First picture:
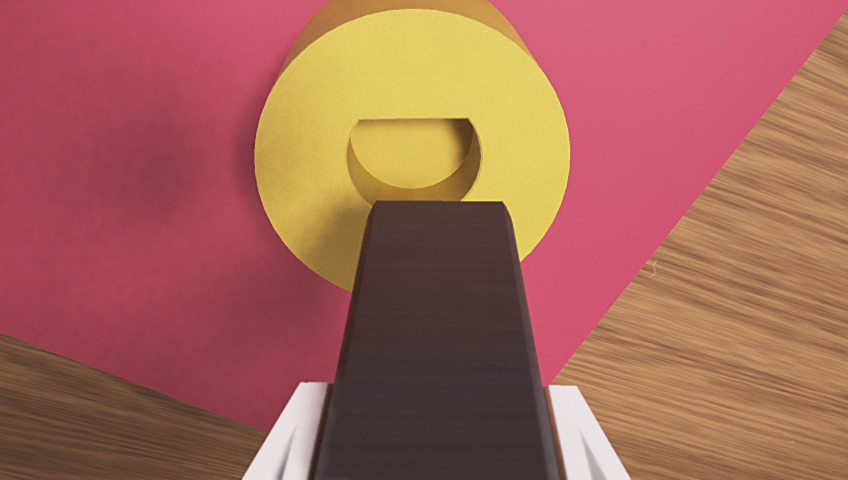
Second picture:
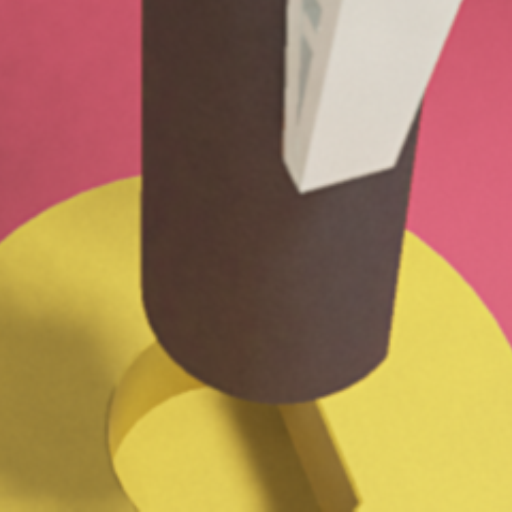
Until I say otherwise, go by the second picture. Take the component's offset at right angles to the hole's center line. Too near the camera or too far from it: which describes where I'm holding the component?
Too near the camera.
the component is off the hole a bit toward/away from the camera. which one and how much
toward, 3.4 mm
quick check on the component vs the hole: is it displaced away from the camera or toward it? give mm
toward the camera, 3.4 mm
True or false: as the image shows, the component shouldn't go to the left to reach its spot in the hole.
False
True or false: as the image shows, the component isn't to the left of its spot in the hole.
True
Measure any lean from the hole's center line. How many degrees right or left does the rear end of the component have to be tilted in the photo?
2° right.
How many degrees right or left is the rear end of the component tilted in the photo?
2° left.
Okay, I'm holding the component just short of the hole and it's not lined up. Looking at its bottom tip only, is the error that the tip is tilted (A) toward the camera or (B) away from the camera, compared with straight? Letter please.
A
